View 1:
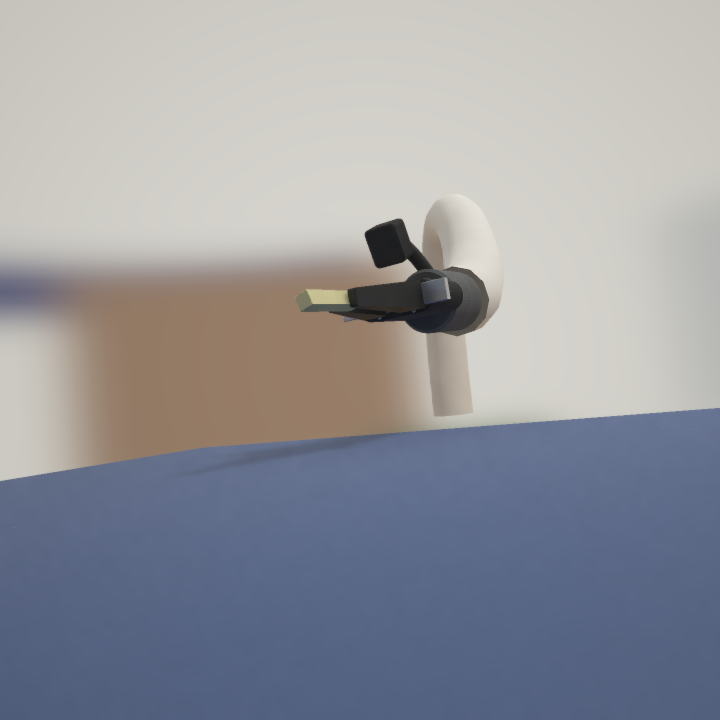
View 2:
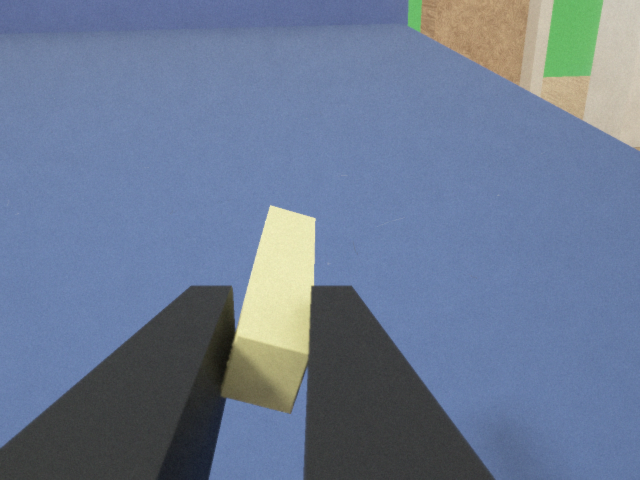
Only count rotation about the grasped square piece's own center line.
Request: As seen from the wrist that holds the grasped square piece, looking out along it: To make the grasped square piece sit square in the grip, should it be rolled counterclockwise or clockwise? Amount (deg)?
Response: 16.9° counterclockwise
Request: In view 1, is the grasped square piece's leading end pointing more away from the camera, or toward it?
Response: Toward
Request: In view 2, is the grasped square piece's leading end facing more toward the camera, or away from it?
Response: Away
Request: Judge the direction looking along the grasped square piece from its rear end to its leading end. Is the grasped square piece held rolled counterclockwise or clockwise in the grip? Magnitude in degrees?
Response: 16.9° clockwise
